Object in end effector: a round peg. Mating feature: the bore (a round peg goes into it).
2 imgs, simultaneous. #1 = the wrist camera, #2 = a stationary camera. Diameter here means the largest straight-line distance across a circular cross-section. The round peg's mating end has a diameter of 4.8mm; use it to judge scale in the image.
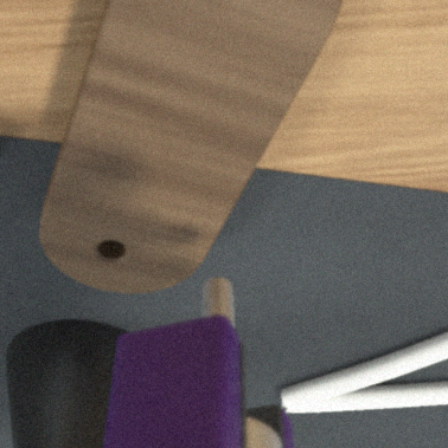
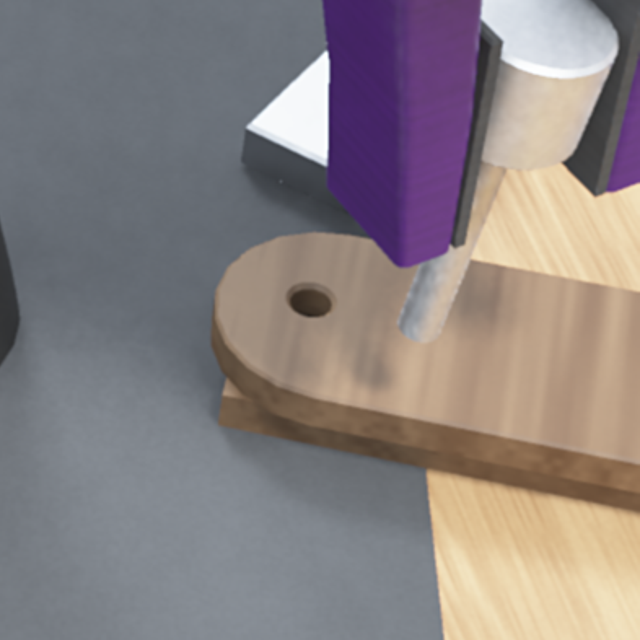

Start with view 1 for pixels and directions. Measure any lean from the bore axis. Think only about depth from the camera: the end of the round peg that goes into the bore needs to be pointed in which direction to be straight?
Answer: Toward the camera
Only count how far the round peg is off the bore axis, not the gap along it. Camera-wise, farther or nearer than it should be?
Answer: Nearer
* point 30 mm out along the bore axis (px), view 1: (95, 399)
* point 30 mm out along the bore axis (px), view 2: (346, 105)
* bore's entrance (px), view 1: (111, 251)
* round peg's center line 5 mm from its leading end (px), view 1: (218, 311)
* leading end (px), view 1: (217, 288)
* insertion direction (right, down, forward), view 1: [0.01, -0.80, 0.60]
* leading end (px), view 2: (418, 327)
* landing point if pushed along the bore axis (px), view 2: (400, 408)
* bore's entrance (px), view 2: (311, 299)
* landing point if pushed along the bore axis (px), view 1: (218, 227)
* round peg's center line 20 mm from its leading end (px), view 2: (471, 195)
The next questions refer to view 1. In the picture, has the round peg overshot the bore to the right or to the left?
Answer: It has overshot to the right.
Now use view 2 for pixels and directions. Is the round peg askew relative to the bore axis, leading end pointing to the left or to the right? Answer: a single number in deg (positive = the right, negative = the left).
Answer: -7
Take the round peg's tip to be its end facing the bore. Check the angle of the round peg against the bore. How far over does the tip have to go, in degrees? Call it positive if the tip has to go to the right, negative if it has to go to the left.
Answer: +7°
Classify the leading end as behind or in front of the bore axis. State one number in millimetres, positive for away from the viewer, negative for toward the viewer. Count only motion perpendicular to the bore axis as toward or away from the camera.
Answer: -15
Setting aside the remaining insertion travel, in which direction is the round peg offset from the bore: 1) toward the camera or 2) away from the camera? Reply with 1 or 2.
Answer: 1
